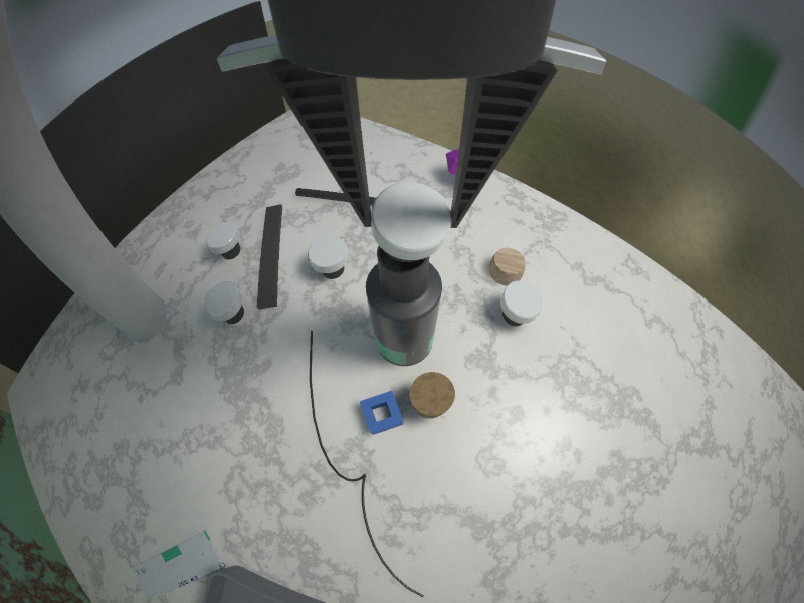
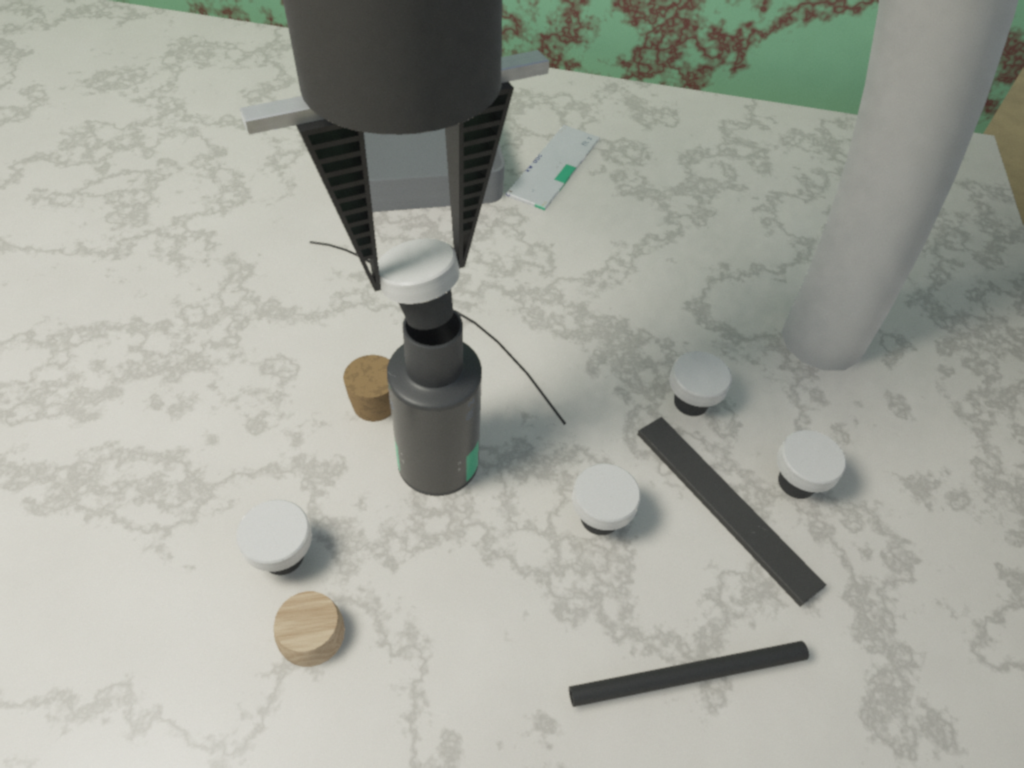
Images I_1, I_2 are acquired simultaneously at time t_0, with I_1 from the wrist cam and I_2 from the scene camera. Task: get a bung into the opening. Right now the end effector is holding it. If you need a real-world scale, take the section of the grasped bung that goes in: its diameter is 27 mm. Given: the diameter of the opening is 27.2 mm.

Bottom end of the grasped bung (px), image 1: (405, 242)
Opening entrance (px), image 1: (403, 251)
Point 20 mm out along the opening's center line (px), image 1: (402, 227)
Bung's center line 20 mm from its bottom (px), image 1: (409, 225)
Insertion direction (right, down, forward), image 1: [0.01, 0.49, 0.87]
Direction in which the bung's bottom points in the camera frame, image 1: [-0.09, 0.26, 0.96]
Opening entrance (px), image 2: (432, 324)
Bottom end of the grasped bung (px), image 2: (430, 314)
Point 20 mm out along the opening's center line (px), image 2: (431, 296)
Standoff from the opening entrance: 7.9 mm
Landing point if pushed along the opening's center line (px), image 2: (430, 325)
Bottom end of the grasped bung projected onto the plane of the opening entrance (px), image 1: (405, 251)
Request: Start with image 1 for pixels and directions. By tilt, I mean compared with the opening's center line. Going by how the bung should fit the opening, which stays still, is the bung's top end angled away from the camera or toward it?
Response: The top end is angled 14 degrees toward the camera.
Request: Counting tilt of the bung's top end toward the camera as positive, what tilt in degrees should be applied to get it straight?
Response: -14°
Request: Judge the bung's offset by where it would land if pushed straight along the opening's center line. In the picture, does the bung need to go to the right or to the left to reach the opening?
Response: It needs to go to the left.
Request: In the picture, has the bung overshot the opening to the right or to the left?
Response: It has overshot to the right.
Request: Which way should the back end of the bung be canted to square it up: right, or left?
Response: It should be canted left.
